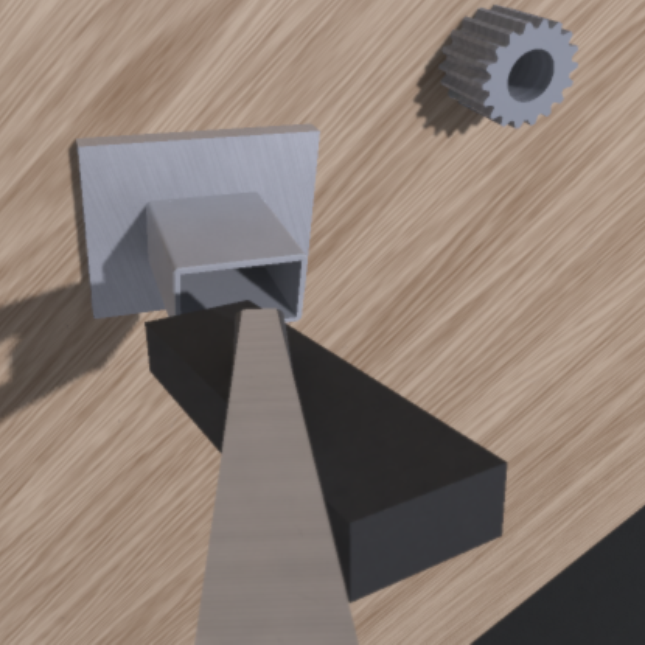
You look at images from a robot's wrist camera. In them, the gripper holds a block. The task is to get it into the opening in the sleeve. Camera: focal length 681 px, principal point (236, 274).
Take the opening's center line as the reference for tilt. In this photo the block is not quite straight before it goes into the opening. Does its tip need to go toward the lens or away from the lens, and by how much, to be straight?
Toward the lens, 10°
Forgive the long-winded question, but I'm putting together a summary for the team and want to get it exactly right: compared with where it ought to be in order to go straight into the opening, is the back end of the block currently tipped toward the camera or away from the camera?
Toward
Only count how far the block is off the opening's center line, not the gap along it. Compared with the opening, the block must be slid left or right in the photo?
Right
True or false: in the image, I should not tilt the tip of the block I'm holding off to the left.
True
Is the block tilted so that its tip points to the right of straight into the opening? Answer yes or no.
no
